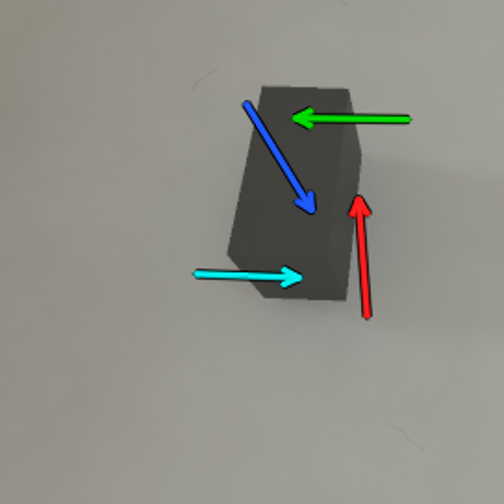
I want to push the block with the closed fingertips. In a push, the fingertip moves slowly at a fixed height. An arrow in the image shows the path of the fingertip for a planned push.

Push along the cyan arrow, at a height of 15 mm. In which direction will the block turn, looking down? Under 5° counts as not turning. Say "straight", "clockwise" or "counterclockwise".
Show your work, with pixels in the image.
The push goes from (196, 274) to (298, 277).
In the image, it goes mostly right.
The center of mass is at (305, 196). Projected to the push's height, it's at (307, 201).
The push's line passes below the center of mass.
Pushing right, below the center of mass, turns it counterclockwise.
Answer: counterclockwise
